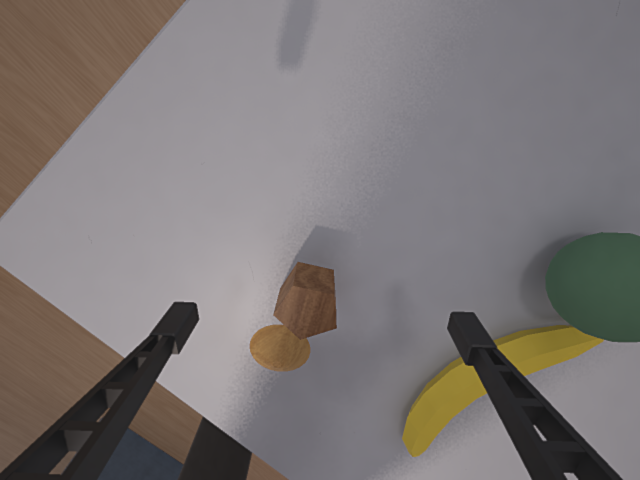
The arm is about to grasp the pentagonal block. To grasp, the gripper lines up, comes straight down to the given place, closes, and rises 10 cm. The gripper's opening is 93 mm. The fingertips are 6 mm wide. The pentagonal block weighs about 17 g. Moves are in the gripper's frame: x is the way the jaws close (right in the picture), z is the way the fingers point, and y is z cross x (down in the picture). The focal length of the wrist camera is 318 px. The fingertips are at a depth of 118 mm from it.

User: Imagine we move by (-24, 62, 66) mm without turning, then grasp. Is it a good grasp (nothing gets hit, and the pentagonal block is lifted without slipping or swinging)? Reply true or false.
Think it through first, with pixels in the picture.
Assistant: Open fingertips: (212, 326) and (356, 331)
Their height above the table: 18 mm
Way in: clear.
The fingers overlap it by 11 mm from their tips.
They only catch its edge, so the first finger pushes it aside.
Answer: false

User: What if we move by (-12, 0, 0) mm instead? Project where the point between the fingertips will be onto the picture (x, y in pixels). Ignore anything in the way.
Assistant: (290, 314)

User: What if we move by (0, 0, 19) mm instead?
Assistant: (323, 287)
